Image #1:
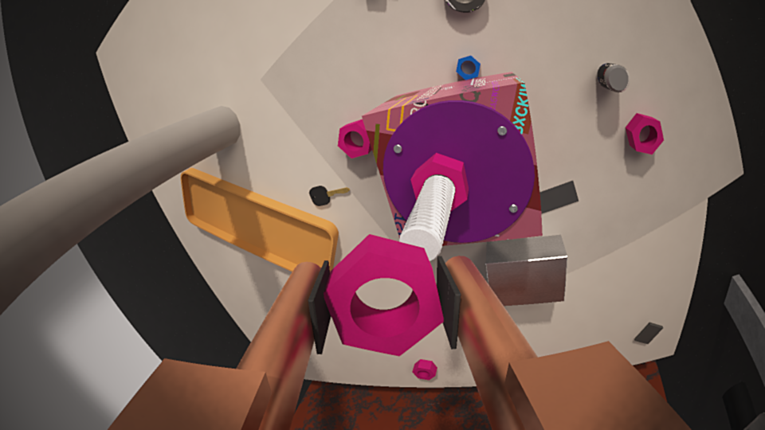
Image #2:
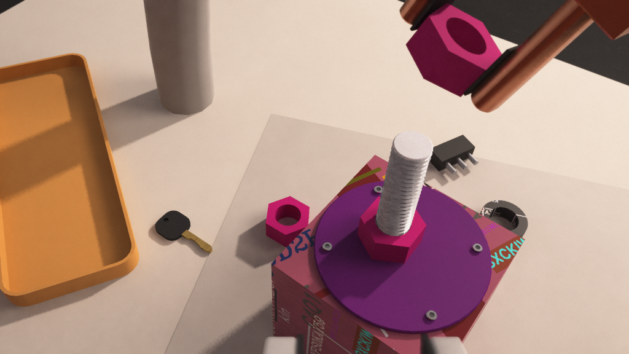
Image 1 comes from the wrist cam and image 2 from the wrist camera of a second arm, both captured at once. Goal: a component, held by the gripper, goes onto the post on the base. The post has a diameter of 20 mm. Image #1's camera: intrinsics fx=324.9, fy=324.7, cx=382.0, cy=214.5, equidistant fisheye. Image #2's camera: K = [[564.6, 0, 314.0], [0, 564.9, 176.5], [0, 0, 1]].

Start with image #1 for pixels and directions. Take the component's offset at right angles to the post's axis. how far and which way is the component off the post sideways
7.3 mm left

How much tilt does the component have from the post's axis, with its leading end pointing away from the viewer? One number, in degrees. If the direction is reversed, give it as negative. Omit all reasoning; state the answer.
20.7

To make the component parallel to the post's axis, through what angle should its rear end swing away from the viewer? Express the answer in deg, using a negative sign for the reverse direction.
20.7

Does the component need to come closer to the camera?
No.
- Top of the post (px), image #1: [419, 246]
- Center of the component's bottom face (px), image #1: [383, 283]
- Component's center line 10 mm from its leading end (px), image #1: [384, 297]
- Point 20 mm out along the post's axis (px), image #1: [409, 273]
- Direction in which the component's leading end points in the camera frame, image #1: [-0.01, -0.24, 0.97]
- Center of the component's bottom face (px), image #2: [441, 63]
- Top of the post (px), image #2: [413, 144]
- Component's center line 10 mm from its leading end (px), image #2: [455, 47]
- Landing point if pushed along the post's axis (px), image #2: [423, 129]
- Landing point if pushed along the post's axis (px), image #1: [410, 223]

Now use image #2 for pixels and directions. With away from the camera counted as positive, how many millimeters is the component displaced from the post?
11.7 mm

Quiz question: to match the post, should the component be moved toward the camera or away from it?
Toward it
